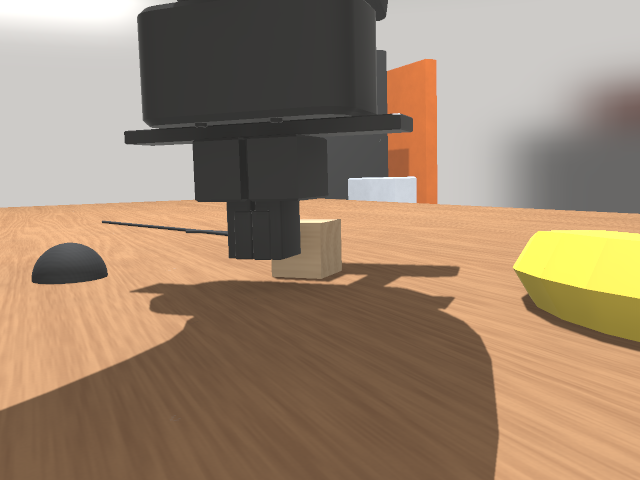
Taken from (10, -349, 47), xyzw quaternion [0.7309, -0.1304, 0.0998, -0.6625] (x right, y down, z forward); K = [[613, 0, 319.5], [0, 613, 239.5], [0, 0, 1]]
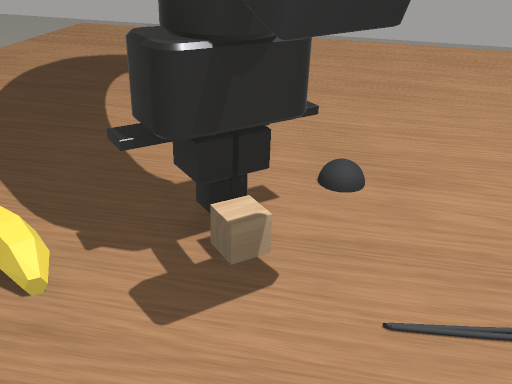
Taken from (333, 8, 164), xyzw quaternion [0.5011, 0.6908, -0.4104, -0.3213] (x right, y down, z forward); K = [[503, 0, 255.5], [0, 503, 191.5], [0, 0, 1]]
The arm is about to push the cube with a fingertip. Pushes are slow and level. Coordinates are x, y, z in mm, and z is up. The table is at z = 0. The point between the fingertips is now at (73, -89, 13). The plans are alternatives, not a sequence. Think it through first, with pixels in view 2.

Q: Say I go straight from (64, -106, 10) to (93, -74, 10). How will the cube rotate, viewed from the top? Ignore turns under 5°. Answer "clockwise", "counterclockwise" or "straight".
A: Center of mass: (240, 228)
Path: (202, 196) to (233, 226)
The line of the push goes through the center of mass.
That leaves almost no lever to turn it.
Answer: straight

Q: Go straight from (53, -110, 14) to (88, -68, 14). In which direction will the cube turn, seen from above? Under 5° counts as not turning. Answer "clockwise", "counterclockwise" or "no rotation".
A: Center of mass: (240, 228)
Path: (202, 182) to (246, 217)
Looking along the push, its line passes 8 mm left of the center of mass.
Pushing on the left turns it clockwise.
Answer: clockwise
